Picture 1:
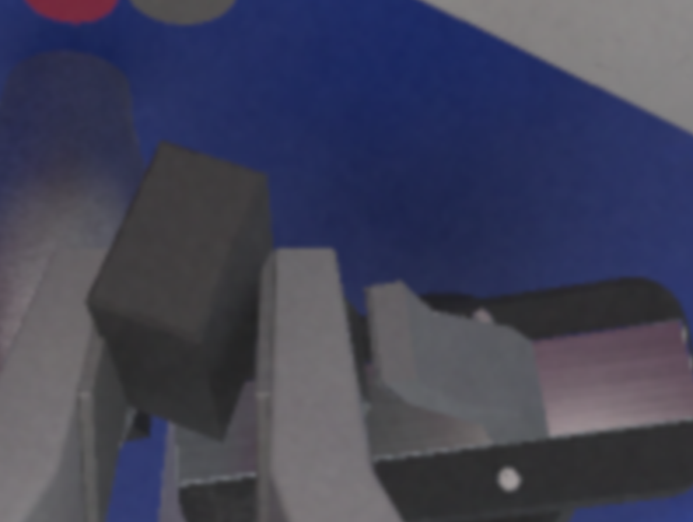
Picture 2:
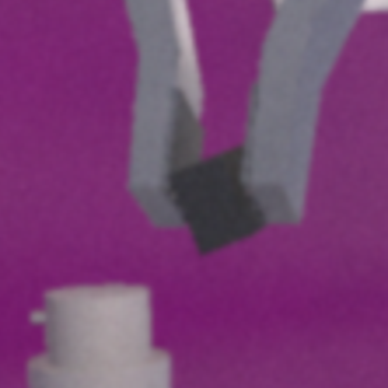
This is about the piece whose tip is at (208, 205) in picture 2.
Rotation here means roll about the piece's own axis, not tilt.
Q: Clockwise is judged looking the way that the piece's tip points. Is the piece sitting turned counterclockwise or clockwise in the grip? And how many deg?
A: clockwise, 19.7°
